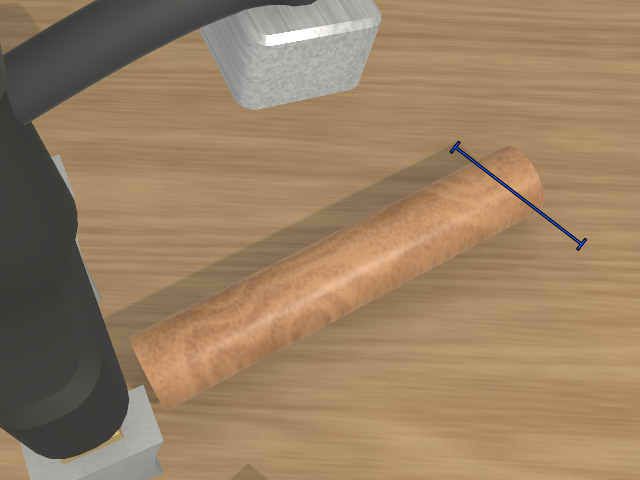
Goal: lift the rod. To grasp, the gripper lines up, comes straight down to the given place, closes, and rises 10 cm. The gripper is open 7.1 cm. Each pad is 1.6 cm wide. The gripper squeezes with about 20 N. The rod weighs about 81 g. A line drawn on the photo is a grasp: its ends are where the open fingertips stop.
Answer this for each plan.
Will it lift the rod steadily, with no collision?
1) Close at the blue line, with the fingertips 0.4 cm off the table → Yes.
